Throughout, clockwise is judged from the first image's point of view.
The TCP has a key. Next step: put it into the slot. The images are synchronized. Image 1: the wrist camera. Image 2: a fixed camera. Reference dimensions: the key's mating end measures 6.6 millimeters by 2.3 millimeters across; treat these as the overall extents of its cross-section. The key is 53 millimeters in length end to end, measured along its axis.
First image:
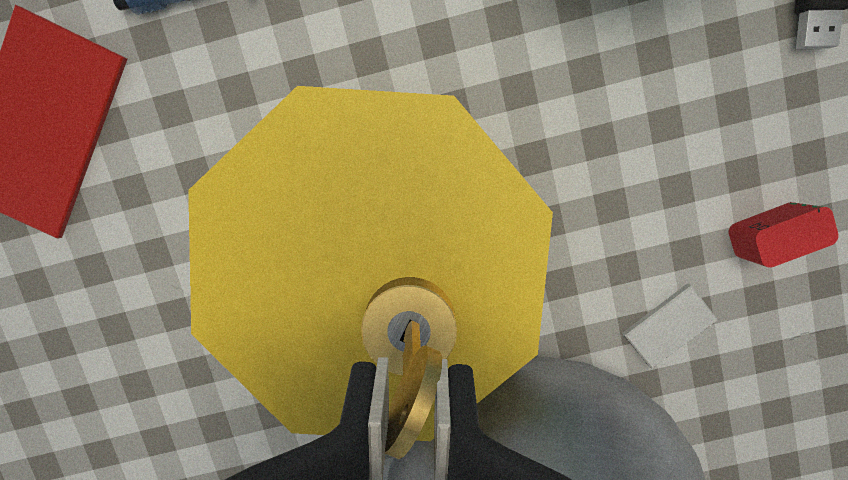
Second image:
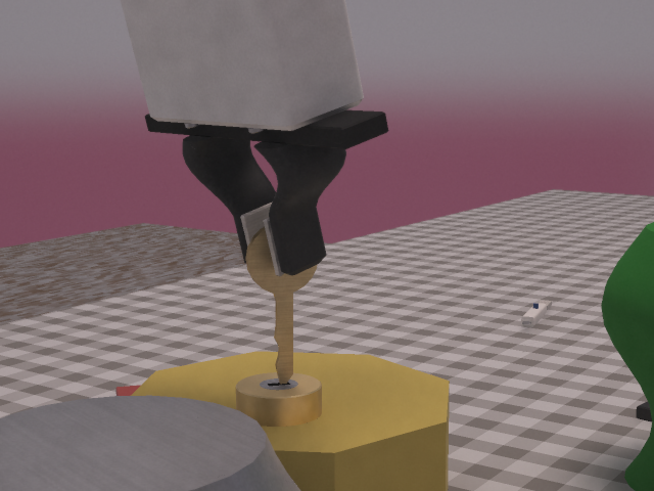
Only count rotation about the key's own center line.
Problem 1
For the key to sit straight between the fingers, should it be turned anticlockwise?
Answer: Yes
